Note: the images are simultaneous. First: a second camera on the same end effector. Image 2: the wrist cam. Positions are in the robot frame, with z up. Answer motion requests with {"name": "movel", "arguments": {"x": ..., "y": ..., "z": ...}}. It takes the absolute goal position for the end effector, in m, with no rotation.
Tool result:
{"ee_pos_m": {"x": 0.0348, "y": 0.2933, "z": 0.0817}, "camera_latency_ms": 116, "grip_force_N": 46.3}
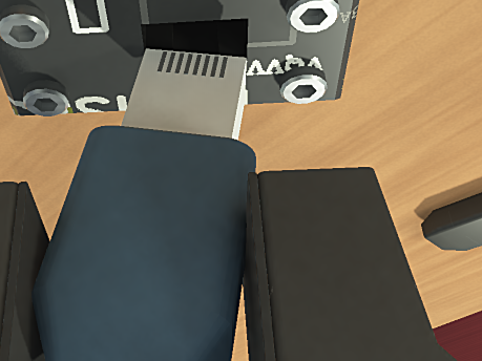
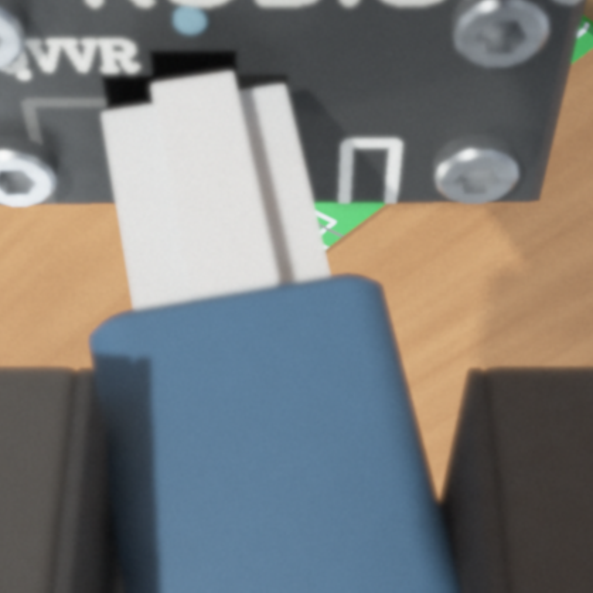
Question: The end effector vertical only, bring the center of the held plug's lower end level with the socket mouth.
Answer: {"name": "movel", "arguments": {"x": 0.0348, "y": 0.2933, "z": 0.0787}}
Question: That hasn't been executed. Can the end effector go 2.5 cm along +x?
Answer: {"name": "movel", "arguments": {"x": 0.0598, "y": 0.2933, "z": 0.0817}}
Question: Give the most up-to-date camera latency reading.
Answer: 116 ms
